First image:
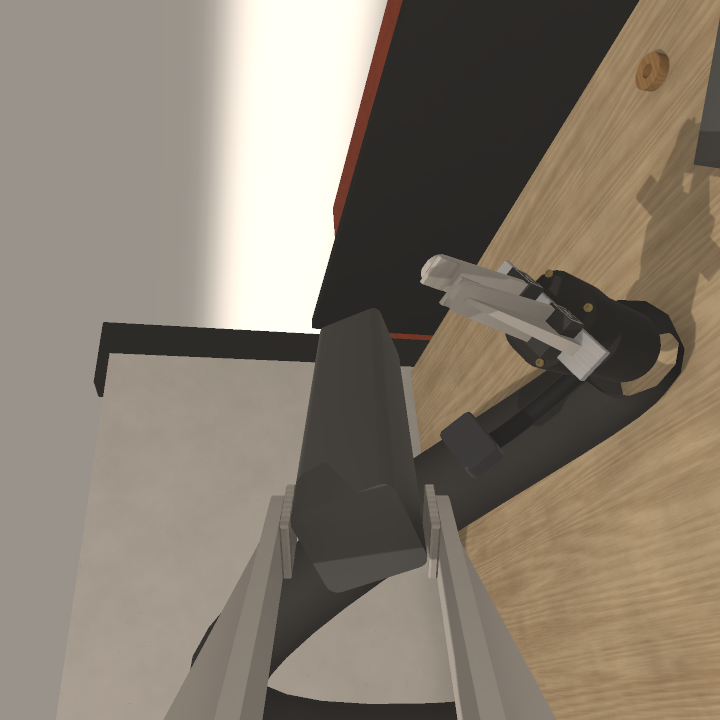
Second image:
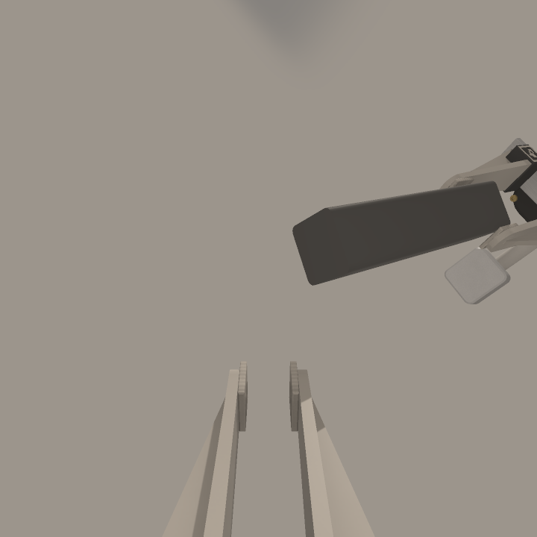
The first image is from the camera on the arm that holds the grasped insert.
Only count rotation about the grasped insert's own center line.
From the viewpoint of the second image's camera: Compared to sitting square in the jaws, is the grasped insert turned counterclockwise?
No
